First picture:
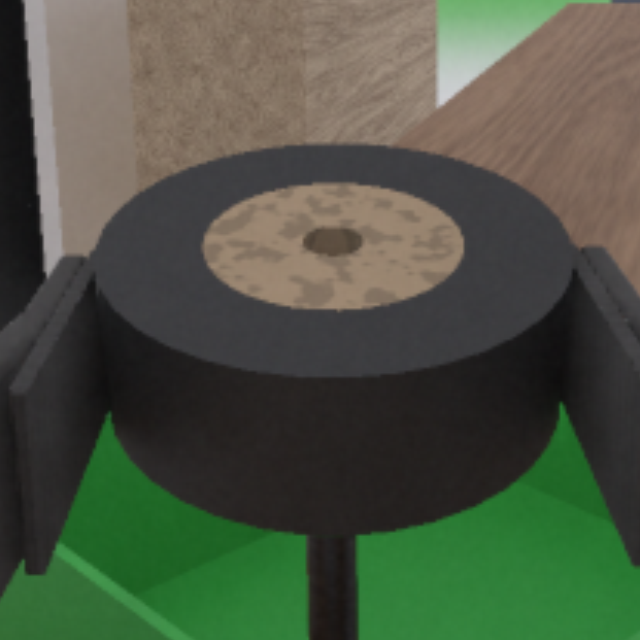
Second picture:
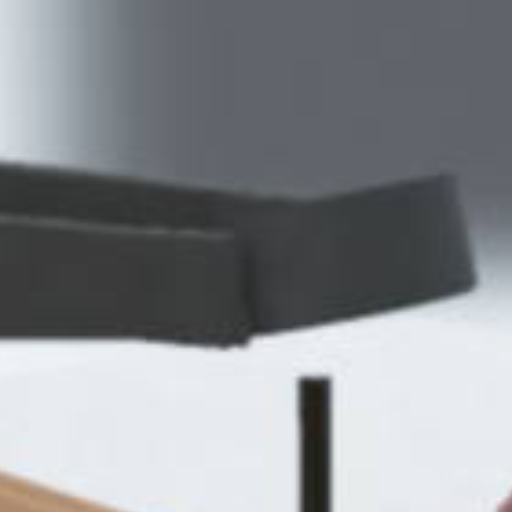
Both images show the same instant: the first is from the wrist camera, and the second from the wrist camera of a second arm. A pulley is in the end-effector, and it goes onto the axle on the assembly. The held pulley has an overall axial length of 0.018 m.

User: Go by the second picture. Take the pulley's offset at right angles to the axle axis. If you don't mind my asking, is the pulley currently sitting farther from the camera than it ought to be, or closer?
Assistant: closer
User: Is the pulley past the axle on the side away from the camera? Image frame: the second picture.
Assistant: No
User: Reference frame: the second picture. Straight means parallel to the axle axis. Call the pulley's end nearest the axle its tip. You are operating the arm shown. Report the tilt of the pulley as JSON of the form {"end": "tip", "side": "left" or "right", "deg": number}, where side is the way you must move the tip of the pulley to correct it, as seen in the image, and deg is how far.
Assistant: {"end": "tip", "side": "left", "deg": 10.7}
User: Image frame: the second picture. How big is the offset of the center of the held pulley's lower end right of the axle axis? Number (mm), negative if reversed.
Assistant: 1.4
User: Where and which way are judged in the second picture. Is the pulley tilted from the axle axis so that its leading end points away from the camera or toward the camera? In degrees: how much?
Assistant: Toward, 5.6 degrees
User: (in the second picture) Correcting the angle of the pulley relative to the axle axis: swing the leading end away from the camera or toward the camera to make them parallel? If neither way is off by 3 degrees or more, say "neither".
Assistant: Away
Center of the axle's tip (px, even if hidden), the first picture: x=330, y=479
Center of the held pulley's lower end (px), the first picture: x=334, y=388
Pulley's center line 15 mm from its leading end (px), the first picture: x=333, y=266
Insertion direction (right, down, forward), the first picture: [0.02, 0.96, 0.27]
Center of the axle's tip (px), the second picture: x=315, y=377
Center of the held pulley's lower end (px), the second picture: x=323, y=317
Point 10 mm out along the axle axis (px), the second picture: x=314, y=313
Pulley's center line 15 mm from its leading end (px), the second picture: x=305, y=221
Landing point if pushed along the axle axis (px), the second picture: x=324, y=379
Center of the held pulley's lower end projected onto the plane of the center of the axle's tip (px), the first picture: x=335, y=471
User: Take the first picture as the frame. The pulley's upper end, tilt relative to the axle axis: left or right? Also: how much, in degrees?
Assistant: Right, 0.5 degrees
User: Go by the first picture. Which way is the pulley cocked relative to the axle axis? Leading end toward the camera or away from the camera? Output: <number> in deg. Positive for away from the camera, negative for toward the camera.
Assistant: 12.0
